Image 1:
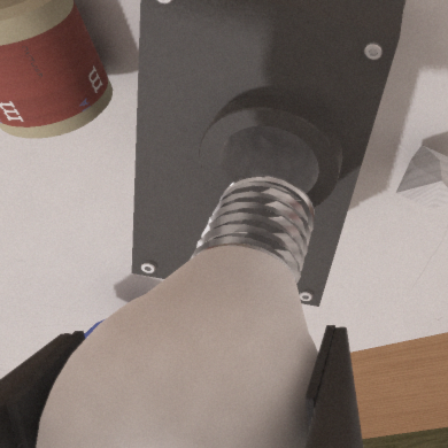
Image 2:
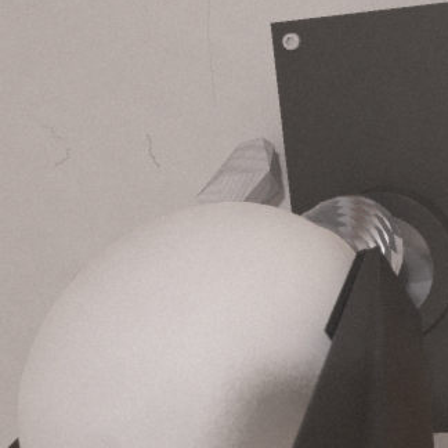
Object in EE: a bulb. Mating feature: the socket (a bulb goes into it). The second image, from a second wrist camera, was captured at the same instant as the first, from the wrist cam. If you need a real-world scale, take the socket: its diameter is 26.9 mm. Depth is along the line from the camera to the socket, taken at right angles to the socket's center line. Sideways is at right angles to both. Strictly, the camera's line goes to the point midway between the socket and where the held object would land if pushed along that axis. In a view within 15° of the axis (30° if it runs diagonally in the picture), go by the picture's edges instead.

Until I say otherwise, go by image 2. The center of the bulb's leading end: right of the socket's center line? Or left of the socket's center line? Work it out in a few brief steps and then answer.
Leading end at (353, 246), socket at (380, 268)
Gap along the axis ≈ 7.8 mm
Pushed straight in, it lands at (365, 236)
Its miss has a component of 14.9 px left
Scale that way ≈ 3.91 px/mm
Offset = 14.9 / 3.91 = 3.8 mm
Answer: Left

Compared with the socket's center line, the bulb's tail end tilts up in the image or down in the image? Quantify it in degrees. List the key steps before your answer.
Leading end at (353, 246)
50 mm back along its center line: (237, 344)
If it were straight, that would be at (237, 344)
The difference has a component of 0.0 px down in the image
At about 6.07 px/mm, that's 0.0 / 6.07 = 0.0 mm
Its tail end leans asin(0.0 / 50) = 0° that way
Answer: 0°

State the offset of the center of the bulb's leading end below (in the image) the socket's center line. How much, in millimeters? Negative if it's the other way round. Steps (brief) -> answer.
Leading end at (353, 246), socket at (380, 268)
Gap along the axis ≈ 7.8 mm
Pushed straight in, it lands at (365, 236)
Its miss has a component of 31.8 px up in the image
Scale that way ≈ 4.01 px/mm
Offset = 31.8 / 4.01 = 7.9 mm
Answer: -7.9
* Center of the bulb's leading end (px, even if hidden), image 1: (268, 208)
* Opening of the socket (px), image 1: (269, 165)
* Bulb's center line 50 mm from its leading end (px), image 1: (205, 382)
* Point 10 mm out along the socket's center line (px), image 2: (365, 283)
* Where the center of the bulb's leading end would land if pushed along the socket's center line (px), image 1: (275, 189)
